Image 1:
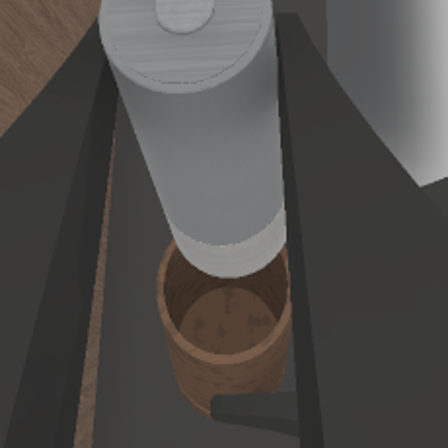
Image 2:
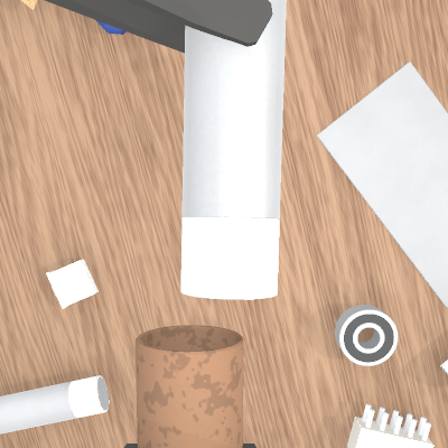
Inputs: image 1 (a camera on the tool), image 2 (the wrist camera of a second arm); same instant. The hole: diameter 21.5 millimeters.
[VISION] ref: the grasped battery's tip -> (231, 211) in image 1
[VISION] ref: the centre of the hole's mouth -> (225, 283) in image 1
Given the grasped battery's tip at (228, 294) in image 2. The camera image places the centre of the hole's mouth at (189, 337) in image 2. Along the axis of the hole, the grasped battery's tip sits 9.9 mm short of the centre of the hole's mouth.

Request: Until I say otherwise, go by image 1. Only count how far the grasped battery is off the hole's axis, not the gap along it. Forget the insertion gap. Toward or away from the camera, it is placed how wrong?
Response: Too far away from the camera
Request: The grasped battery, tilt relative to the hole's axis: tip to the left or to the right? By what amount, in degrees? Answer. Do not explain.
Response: 4.0° right
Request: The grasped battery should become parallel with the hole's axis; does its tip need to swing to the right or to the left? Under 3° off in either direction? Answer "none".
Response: left
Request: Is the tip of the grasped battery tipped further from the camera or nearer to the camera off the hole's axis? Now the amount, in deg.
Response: 1.3° nearer
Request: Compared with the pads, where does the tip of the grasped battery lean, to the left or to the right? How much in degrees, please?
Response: 4.0° right
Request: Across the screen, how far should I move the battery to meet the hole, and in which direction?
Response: 1.5 mm to the left
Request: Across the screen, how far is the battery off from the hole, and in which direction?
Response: 1.5 mm to the right
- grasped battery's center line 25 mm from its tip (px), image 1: (218, 154)
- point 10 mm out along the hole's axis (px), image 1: (225, 266)
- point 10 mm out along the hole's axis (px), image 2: (189, 293)
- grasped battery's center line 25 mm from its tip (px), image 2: (231, 178)
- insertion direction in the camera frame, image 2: [0.00, 0.99, 0.16]
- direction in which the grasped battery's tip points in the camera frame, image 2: [-0.02, 1.00, 0.09]
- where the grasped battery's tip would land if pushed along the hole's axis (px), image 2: (228, 338)
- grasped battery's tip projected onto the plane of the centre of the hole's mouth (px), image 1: (232, 230)
